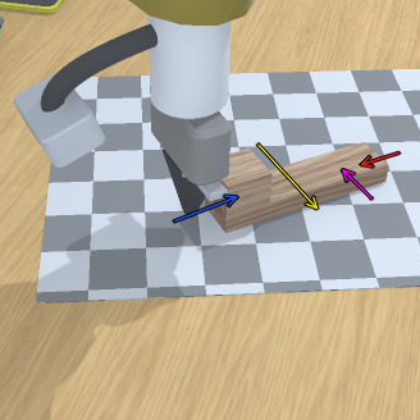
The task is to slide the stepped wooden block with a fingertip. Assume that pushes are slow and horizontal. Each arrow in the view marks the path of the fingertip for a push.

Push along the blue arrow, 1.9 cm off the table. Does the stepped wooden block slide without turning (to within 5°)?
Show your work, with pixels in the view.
The push goes from (174, 221) to (236, 197).
In the view, it goes mostly right.
The center of mass is at (281, 184). Projected to the push's height, it's at (281, 179).
The push's line passes through the center of mass.
Pushing right, through the center of mass, slides it with almost no turn.
Answer: Yes.
